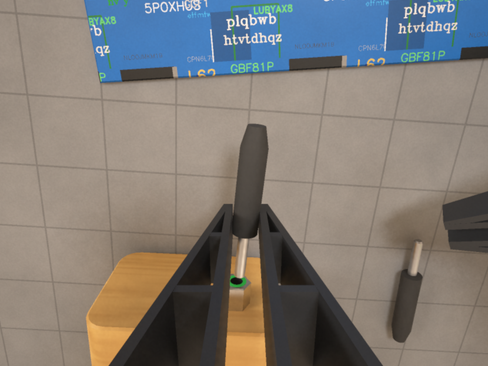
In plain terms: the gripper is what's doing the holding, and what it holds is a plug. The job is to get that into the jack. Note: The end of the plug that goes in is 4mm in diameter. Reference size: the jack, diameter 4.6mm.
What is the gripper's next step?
Tilt the plug's tail end 3° left, pivoting on its tip. Shift the plug 0.9 mm left. Then slide it straight in.
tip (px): (239, 276)
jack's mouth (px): (236, 281)
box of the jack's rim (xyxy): [230, 277, 242, 284]
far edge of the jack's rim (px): (236, 277)
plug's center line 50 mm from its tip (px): (255, 142)
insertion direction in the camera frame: [-0.05, 0.94, 0.33]
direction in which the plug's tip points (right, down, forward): [-0.11, 0.94, 0.33]
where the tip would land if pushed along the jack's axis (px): (239, 281)
